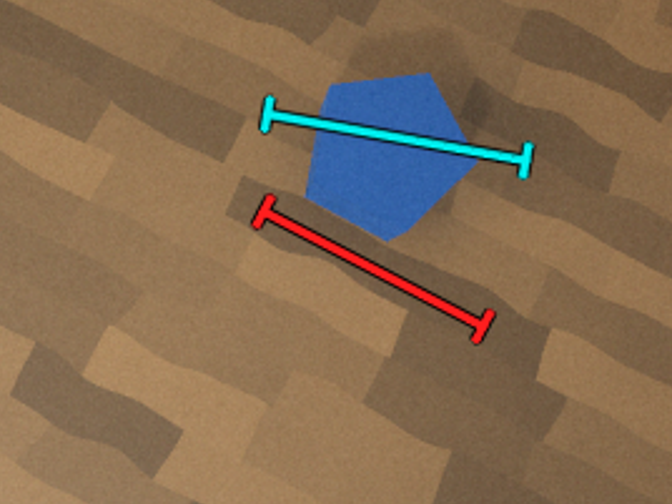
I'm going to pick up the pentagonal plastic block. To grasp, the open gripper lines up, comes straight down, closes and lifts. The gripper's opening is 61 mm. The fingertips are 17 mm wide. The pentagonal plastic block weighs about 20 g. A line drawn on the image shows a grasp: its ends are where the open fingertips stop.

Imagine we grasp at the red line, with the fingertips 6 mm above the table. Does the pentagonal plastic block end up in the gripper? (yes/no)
no
